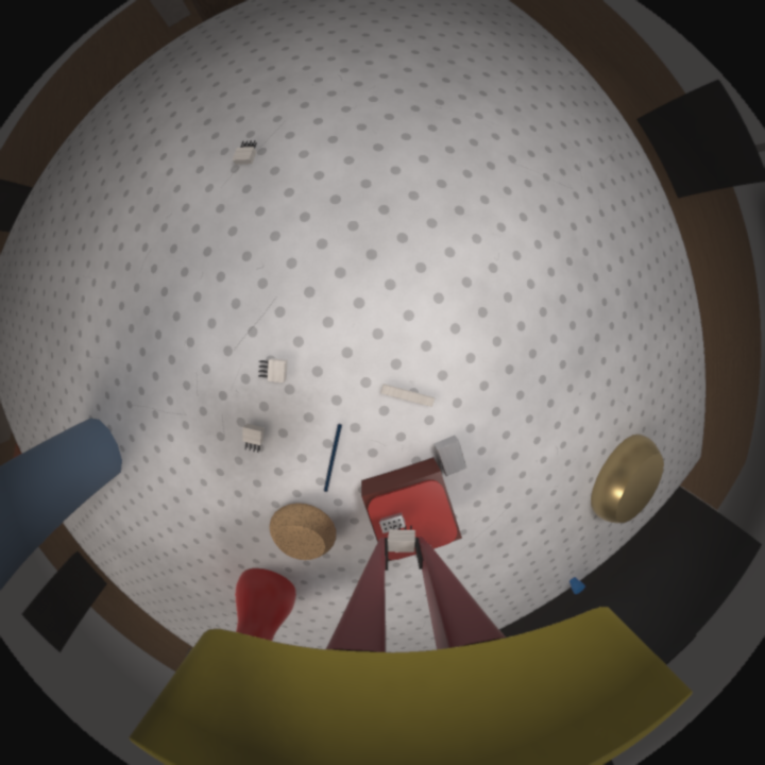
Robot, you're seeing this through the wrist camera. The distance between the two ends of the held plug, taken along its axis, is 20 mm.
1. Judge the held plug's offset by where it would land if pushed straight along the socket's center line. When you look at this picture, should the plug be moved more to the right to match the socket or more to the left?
left

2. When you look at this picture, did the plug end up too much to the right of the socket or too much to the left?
right

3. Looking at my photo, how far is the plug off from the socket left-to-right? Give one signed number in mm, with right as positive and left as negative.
+6.7 mm

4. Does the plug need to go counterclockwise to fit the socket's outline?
Yes

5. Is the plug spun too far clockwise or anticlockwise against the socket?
clockwise

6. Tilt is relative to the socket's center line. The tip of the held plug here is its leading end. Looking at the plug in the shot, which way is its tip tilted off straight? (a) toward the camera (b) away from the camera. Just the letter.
a

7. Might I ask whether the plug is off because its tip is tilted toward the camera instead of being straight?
Yes

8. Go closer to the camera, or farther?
Farther.
